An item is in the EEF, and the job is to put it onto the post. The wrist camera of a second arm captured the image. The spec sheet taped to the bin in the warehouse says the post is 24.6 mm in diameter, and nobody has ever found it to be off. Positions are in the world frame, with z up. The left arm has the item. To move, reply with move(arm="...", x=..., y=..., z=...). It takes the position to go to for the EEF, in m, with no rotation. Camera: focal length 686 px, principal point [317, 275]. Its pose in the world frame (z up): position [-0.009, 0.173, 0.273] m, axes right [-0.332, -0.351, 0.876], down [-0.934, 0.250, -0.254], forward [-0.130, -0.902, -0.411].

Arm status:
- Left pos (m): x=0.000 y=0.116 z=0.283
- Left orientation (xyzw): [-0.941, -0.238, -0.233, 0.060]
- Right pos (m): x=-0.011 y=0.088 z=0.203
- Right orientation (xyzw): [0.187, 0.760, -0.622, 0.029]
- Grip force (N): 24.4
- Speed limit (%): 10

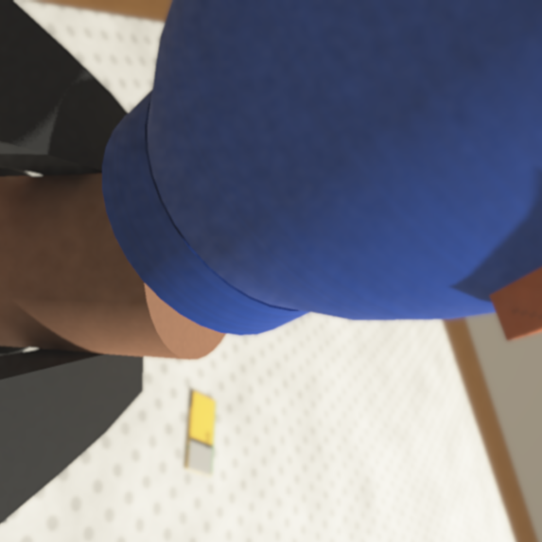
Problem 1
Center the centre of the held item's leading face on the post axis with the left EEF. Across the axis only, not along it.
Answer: move(arm="left", x=-0.008, y=0.109, z=0.281)

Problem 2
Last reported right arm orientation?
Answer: [0.187, 0.760, -0.622, 0.029]
